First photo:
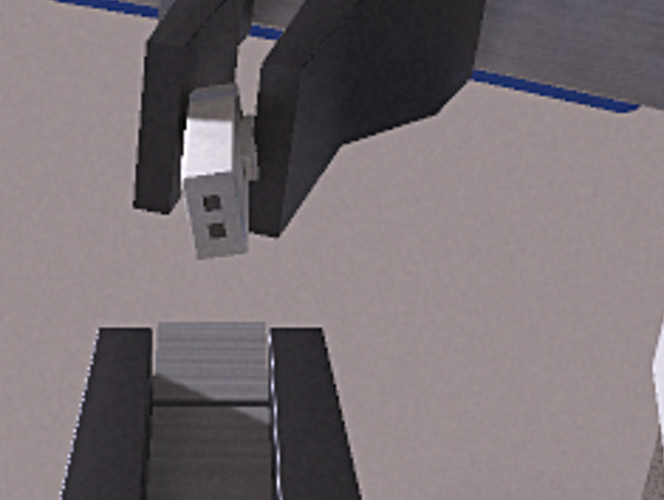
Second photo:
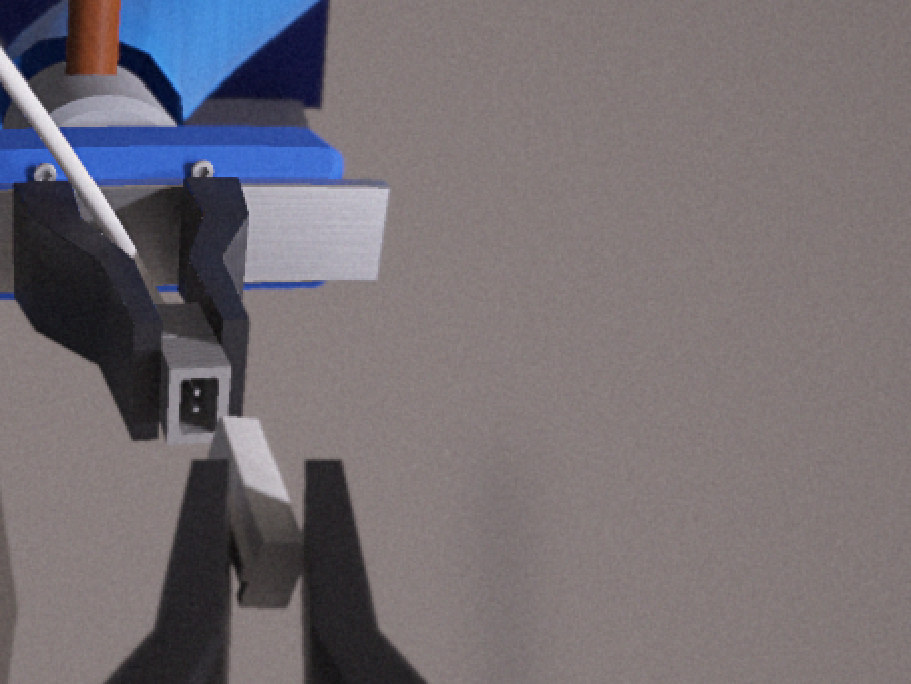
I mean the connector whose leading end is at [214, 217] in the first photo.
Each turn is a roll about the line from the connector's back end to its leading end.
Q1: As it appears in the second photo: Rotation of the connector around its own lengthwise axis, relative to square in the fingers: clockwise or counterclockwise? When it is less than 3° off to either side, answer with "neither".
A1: clockwise
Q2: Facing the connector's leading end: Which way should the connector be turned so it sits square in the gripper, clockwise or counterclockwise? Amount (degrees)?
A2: clockwise, 16°
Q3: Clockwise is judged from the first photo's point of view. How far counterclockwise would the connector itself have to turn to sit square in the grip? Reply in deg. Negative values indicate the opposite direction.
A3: -16
